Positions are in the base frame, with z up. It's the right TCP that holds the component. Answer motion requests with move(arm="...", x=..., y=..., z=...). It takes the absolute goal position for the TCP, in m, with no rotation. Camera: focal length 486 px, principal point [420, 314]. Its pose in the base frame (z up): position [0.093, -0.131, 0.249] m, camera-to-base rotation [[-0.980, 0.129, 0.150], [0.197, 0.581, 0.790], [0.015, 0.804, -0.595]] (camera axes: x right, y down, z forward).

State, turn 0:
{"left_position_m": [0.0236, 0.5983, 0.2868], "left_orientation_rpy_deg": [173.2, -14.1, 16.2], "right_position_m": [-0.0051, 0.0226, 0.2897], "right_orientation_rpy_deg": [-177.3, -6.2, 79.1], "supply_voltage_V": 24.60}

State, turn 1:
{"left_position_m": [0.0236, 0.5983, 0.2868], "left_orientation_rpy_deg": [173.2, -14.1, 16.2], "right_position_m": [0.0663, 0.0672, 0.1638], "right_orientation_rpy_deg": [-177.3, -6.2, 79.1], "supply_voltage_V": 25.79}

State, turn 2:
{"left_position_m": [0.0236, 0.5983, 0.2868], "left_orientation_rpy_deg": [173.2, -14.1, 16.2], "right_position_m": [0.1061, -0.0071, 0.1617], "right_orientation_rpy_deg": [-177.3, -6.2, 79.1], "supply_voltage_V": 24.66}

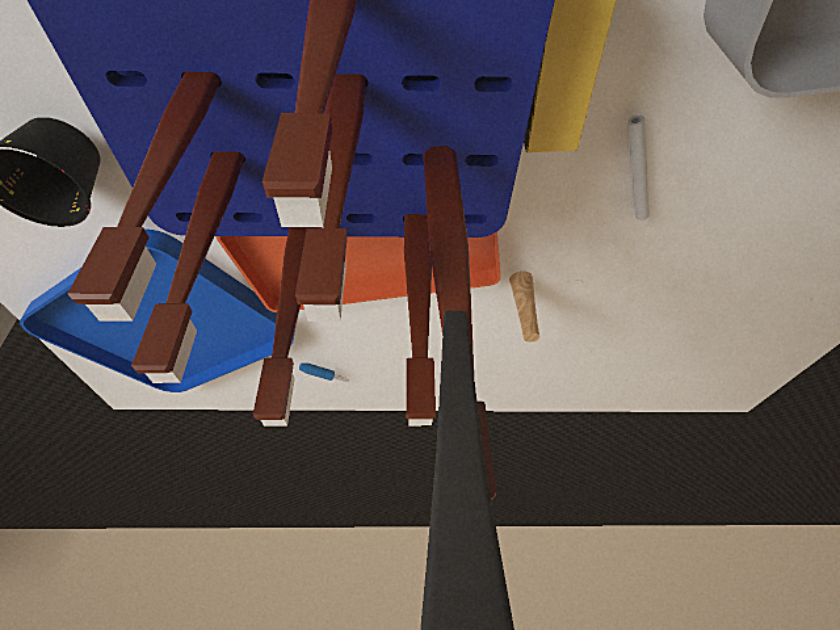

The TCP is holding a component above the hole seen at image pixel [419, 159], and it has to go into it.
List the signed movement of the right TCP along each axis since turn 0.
[0.1112, -0.0297, -0.1280]
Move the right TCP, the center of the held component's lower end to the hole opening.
move(arm="right", x=0.1164, y=0.0018, z=0.1541)
